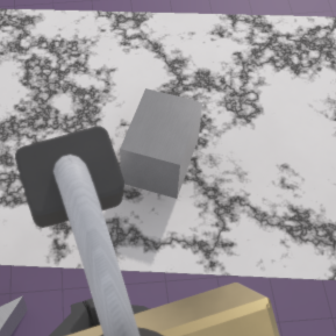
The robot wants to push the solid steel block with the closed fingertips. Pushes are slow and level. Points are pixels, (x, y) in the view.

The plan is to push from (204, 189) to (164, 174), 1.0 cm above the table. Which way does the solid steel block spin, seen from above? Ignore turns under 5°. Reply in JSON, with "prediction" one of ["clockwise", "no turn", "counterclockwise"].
{"prediction": "clockwise"}
